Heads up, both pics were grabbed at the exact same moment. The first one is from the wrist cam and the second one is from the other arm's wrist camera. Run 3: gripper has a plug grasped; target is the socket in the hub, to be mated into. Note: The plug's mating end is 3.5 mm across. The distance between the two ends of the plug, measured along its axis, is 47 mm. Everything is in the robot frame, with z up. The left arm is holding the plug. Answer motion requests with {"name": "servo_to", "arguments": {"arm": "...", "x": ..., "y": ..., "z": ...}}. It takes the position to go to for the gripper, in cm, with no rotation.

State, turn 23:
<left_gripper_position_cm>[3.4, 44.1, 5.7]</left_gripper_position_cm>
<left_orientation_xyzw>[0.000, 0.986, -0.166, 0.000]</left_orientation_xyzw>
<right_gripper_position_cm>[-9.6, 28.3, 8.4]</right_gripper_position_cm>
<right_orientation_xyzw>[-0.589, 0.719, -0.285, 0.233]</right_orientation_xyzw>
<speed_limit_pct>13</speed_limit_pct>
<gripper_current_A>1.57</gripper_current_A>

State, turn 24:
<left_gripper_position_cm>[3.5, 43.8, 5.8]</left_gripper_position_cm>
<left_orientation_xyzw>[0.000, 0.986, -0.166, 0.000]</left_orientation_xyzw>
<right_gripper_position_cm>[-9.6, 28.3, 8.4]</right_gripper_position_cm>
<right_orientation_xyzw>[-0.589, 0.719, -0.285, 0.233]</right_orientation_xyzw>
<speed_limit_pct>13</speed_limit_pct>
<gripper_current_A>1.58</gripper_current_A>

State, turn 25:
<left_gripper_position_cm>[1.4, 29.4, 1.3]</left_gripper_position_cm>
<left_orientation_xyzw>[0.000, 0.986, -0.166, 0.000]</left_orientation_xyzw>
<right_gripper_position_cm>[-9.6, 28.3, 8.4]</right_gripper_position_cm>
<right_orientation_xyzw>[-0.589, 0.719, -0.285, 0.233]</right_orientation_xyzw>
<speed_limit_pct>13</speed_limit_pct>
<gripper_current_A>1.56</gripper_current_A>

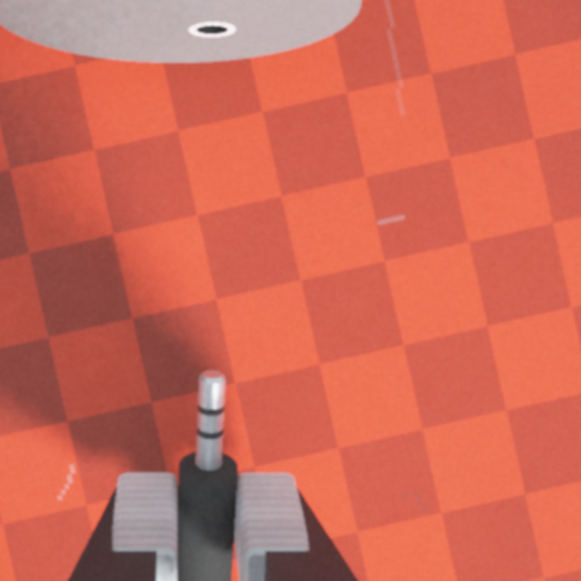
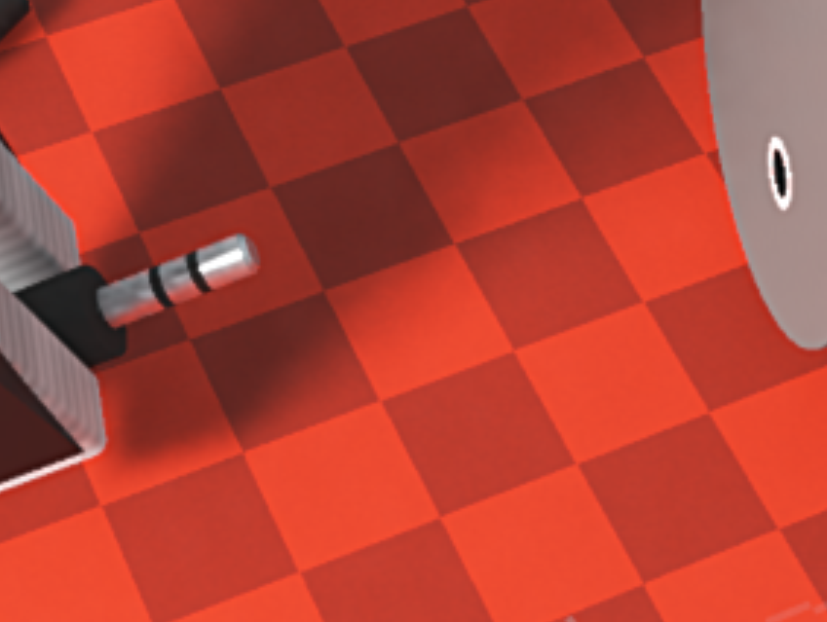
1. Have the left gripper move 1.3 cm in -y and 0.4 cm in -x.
{"name": "servo_to", "arguments": {"arm": "left", "x": 1.0, "y": 28.1, "z": 1.3}}
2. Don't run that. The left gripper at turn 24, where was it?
[3.5, 43.8, 5.8]
